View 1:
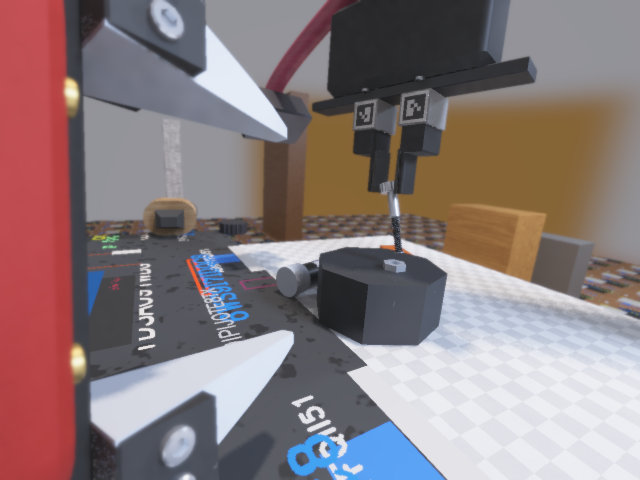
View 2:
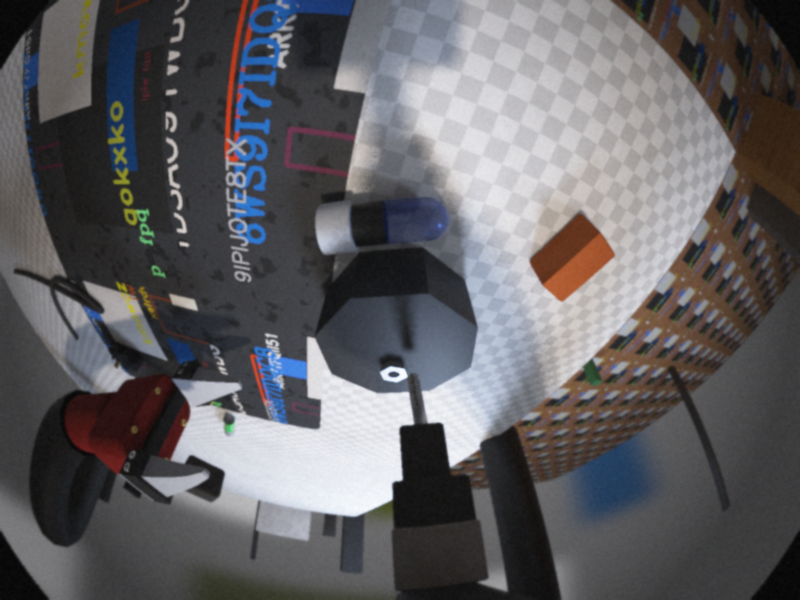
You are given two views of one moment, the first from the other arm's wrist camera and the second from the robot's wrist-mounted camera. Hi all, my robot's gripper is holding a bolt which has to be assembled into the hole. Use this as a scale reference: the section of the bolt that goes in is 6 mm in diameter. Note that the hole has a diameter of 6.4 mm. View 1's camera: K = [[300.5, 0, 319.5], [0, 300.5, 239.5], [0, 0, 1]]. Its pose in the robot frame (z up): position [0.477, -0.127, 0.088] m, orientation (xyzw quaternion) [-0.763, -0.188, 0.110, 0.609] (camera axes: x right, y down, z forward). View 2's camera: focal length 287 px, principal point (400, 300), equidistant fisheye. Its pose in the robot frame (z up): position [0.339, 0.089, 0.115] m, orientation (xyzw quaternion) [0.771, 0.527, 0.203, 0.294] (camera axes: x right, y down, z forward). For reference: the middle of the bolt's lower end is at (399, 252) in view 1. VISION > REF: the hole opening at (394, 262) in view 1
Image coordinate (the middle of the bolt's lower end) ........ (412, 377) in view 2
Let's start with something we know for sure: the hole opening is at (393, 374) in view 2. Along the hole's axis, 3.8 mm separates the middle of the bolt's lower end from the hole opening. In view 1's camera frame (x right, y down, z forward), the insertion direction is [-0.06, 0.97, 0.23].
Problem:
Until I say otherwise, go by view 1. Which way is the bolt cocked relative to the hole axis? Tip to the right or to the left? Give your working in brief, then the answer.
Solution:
Tip at (399, 252)
30 mm back along its center line: (393, 203)
If it were straight, that would be at (405, 203)
The difference has a component of 12.0 px to the left
At about 1.73 px/mm, that's 12.0 / 1.73 = 6.9 mm
Its rear end leans asin(6.9 / 30) = 13° that way, so its tip points to the right
Final answer: right
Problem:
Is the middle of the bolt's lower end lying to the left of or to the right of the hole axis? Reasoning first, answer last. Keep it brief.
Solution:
Tip at (399, 252), hole at (394, 262)
Gap along the axis ≈ 3.8 mm
Pushed straight in, it lands at (398, 258)
Its miss has a component of 3.1 px to the right
Scale that way ≈ 1.74 px/mm
Offset = 3.1 / 1.74 = 1.8 mm
Final answer: right
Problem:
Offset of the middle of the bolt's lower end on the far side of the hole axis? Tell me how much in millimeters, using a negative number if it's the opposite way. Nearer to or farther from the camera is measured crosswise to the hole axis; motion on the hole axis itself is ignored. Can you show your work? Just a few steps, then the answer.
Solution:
View 1: tip at (399, 252), hole at (394, 262)
View 2: tip at (412, 377), hole at (393, 374)
Let g be the gap along the axis, d the offset away from view 1's camera, and s the offset to the right in view 1
s ≈ 1.8 mm
In view 1 it looks 6.3 mm out along the axis: 0.96 g + 0.28 d = 6.3
In view 2 it looks 8.9 mm across the axis (right is positive): 0.85 d + 0.52 s = 8.9
Solving: g = 3.8 mm, d = 9.4 mm
Final answer: 9.4
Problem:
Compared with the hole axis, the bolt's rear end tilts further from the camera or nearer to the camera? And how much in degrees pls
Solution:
further, 13°
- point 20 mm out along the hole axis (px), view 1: (398, 229)
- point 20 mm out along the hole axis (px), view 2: (393, 411)
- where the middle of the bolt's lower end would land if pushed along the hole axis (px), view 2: (412, 370)
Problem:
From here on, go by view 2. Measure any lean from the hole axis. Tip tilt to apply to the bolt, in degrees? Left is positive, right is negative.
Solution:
-4°
